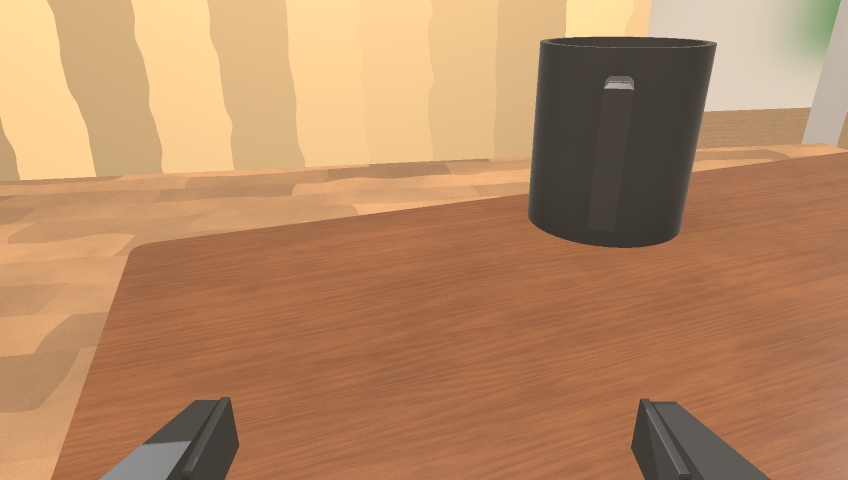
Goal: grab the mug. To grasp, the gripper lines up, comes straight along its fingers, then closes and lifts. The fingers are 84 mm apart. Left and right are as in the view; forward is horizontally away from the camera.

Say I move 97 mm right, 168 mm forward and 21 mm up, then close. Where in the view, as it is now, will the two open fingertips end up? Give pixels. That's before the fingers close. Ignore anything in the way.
[541, 136] and [718, 135]

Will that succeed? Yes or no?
Yes

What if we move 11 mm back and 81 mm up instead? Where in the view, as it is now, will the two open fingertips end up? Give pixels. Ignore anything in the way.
[121, 8] and [753, 2]
